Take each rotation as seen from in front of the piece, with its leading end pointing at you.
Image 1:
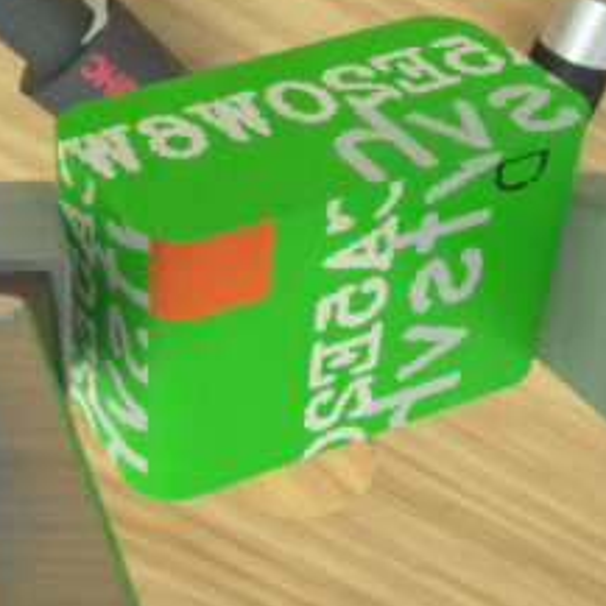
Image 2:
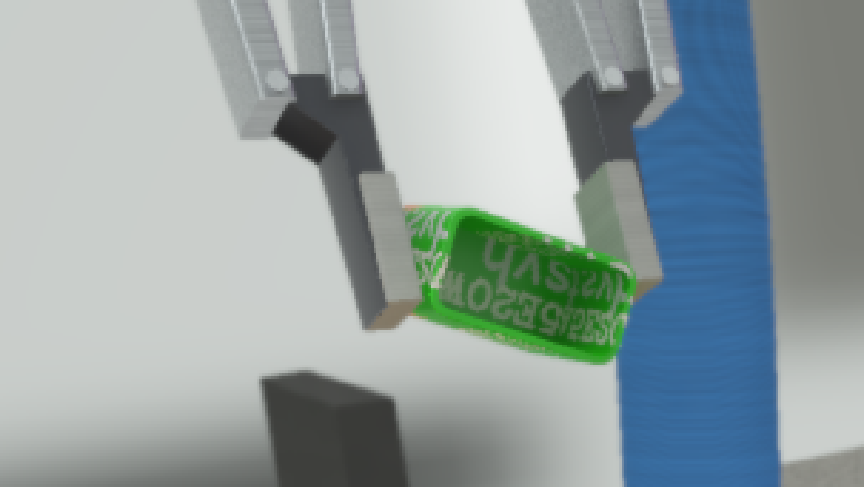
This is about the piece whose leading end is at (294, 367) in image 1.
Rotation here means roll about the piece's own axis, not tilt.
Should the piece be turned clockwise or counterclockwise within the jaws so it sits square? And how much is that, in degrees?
counterclockwise, 22 deg

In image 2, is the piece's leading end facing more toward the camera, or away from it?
toward
